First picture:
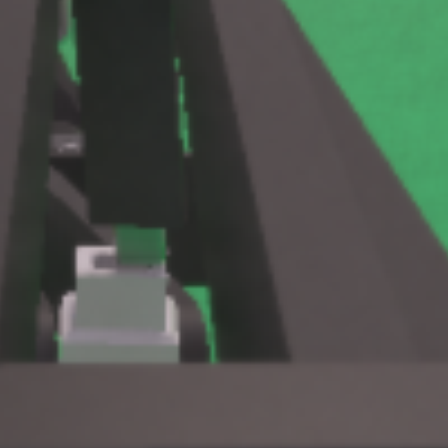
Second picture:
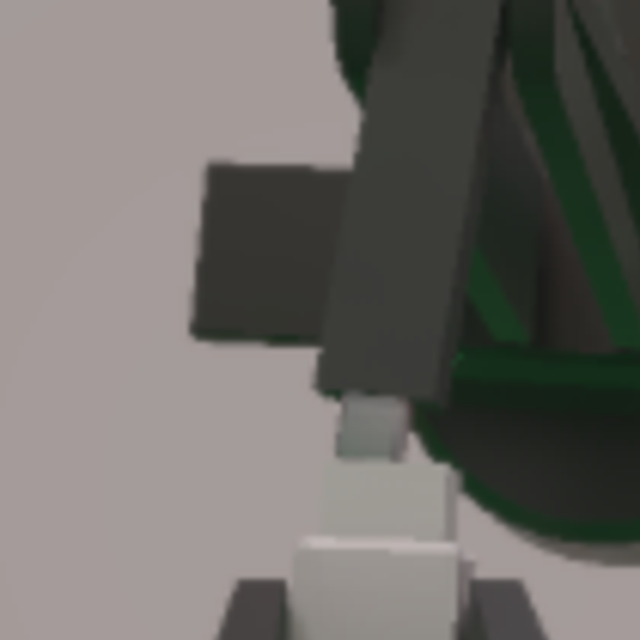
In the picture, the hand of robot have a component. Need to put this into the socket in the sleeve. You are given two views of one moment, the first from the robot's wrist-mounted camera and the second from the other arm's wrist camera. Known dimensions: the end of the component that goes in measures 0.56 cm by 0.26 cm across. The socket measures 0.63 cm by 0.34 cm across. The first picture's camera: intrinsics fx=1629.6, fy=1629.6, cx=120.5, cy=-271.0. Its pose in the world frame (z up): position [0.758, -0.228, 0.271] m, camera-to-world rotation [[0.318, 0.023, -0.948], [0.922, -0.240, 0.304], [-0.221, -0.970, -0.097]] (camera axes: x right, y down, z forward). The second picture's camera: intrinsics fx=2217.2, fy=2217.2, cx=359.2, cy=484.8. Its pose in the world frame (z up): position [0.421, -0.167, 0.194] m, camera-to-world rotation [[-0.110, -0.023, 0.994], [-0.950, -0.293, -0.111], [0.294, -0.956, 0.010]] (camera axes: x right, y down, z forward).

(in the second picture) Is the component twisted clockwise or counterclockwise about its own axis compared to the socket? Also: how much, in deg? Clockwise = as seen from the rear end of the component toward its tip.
Unclear from this view: somewhere between 40° clockwise and 1° clockwise. I'd look again from closer, or from another side.
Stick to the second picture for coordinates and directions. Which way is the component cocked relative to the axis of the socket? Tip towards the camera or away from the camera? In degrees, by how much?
towards, 3°
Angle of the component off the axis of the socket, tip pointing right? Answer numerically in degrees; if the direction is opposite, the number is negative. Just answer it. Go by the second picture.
-7
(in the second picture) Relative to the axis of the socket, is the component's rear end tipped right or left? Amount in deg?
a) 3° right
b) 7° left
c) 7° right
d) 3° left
c
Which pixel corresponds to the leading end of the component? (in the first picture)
x=141, y=261
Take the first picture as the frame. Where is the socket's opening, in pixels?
x=121, y=261
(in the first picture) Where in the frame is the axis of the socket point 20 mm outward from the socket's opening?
x=128, y=84
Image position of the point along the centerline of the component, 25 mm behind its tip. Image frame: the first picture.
x=126, y=45
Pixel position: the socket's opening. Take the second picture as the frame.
x=392, y=467
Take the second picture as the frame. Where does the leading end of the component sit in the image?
x=367, y=462
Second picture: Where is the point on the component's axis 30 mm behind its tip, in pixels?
x=431, y=102
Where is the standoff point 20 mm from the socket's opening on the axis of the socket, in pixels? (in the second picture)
x=406, y=216
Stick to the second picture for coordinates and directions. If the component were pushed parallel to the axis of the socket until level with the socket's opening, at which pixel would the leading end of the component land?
x=367, y=467
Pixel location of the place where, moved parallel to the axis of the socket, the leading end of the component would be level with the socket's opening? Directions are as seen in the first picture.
x=141, y=264
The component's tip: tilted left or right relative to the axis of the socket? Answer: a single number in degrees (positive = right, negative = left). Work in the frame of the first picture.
6
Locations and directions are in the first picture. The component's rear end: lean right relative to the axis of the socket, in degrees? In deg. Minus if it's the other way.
-6
